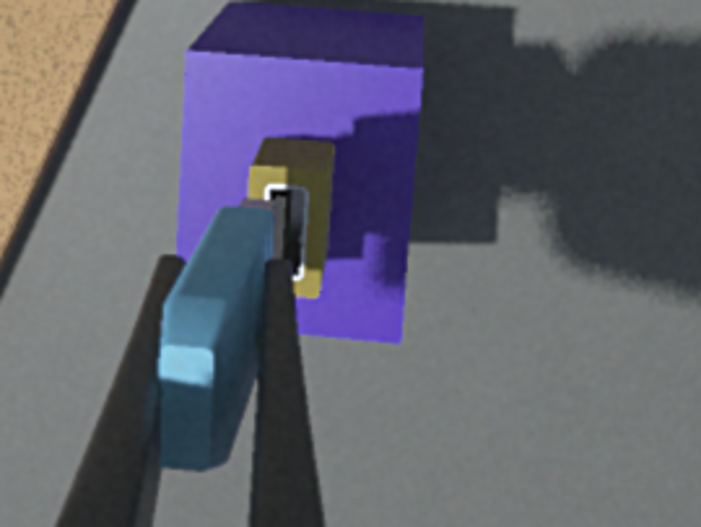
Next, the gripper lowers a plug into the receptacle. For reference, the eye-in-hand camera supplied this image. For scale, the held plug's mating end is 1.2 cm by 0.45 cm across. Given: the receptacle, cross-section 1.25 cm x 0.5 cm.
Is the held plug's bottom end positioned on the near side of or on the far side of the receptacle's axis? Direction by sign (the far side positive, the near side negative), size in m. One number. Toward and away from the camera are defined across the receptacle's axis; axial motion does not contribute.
-0.002
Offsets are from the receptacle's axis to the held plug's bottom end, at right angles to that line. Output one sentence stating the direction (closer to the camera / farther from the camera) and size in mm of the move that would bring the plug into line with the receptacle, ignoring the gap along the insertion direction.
Move it 2 mm farther from the camera.
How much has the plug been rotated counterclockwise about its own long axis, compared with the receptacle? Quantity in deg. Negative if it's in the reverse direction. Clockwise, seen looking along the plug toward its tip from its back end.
+1
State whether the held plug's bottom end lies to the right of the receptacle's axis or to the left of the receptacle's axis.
Left
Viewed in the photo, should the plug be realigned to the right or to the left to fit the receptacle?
Right
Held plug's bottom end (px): x=258, y=242
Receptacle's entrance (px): x=284, y=232
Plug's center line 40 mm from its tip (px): x=201, y=371
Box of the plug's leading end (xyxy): [239, 196, 277, 288]
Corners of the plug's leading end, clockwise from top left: x=242, y=196, x=277, y=199, x=273, y=288, x=239, y=285
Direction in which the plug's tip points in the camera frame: [0.12, -0.15, 0.98]
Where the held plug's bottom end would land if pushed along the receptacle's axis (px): x=268, y=213
